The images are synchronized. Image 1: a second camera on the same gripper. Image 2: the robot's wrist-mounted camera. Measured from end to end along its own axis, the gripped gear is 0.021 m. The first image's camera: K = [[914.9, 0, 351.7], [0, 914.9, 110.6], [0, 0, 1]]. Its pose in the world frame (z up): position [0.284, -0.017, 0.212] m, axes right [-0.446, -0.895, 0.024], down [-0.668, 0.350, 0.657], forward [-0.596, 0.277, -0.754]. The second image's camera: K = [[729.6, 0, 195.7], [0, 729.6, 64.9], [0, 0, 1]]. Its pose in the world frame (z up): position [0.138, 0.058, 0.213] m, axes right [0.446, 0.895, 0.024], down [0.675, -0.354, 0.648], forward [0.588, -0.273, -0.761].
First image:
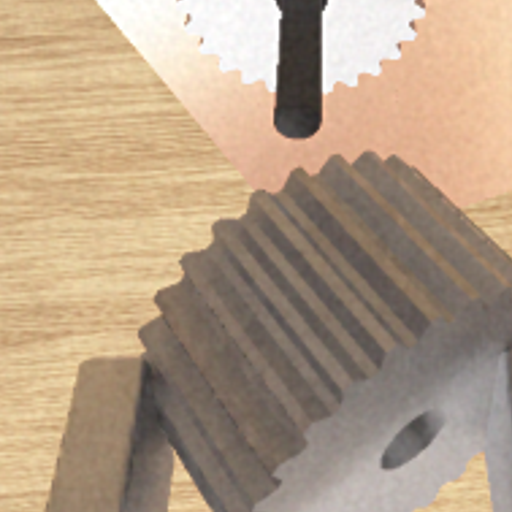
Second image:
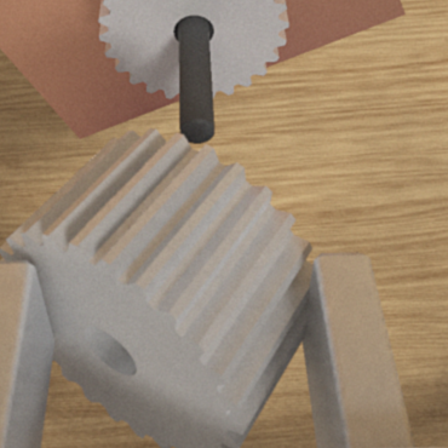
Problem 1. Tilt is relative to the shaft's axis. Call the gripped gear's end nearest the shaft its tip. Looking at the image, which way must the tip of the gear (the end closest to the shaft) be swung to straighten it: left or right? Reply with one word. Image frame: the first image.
right
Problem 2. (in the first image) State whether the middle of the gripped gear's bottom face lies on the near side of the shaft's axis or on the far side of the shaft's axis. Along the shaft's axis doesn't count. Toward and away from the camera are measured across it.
Far side
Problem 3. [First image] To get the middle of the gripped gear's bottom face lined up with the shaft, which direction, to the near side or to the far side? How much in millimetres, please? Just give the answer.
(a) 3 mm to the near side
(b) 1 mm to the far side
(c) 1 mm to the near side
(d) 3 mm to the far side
a
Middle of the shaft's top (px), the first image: (297, 124)
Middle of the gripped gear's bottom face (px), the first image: (294, 292)
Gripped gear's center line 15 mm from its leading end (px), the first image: (378, 395)
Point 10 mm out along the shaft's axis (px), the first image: (295, 181)
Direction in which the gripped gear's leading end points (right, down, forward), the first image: [-0.59, -0.55, 0.59]
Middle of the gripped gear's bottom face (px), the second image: (201, 237)
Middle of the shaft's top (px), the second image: (197, 133)
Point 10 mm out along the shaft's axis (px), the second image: (199, 179)
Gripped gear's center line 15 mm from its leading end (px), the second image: (137, 317)
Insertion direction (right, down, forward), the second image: [-0.02, -0.65, 0.76]
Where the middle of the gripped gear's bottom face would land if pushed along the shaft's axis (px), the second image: (197, 119)
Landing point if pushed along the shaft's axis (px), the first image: (298, 143)
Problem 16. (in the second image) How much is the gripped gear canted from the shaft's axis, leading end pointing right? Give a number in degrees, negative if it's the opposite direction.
+34
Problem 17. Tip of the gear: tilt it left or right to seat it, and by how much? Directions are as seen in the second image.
Left by 34°
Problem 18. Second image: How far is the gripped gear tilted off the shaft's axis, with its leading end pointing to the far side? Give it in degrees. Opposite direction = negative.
+3
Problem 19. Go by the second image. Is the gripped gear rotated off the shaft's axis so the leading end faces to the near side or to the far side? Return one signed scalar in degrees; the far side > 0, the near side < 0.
+3
